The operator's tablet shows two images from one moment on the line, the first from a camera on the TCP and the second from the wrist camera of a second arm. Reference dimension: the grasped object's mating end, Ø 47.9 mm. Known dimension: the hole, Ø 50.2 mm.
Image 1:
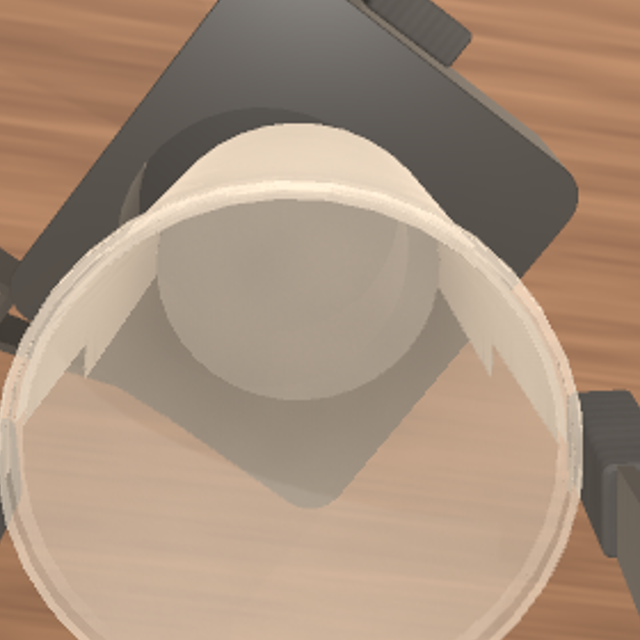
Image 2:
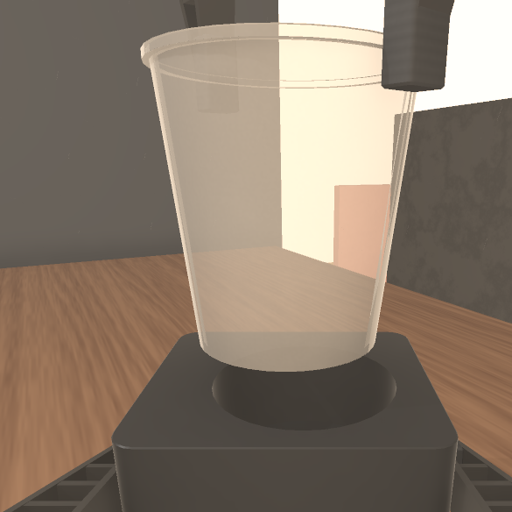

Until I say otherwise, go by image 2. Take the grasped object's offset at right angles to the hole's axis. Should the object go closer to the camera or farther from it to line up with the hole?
Closer

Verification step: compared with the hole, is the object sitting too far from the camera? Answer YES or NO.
YES

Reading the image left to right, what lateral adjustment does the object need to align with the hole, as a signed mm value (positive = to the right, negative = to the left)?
+4.4 mm

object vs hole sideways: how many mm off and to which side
4.4 mm, left

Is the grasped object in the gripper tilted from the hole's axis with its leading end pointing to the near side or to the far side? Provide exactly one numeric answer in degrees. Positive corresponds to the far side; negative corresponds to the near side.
-1
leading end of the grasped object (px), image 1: (298, 266)
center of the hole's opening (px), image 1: (262, 250)
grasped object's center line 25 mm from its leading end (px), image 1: (296, 322)
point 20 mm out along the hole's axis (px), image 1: (257, 288)
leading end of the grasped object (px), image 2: (288, 335)
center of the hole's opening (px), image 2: (304, 380)
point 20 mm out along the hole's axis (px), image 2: (304, 311)
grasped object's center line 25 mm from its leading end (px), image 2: (287, 245)
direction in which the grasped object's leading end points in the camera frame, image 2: [-0.01, 0.95, 0.31]
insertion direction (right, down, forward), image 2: [0.00, 0.95, 0.32]
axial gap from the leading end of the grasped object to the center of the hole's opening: 11.6 mm
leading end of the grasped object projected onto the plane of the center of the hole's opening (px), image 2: (288, 373)
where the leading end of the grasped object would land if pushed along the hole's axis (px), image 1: (299, 246)

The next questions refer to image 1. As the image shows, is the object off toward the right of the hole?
Yes

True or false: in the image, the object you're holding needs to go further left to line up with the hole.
True
